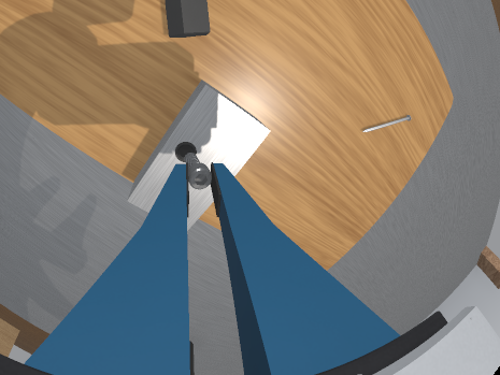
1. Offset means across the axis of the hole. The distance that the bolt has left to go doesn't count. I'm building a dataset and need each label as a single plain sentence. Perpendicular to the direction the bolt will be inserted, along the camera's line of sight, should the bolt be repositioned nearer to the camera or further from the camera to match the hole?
It should be repositioned nearer to the camera.
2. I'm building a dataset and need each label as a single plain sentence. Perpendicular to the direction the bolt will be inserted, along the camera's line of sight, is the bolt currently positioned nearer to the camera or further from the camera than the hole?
It is positioned further from the camera.
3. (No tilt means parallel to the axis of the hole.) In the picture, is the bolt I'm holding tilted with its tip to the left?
Yes
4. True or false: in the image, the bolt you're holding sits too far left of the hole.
False
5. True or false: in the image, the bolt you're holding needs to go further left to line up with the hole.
True
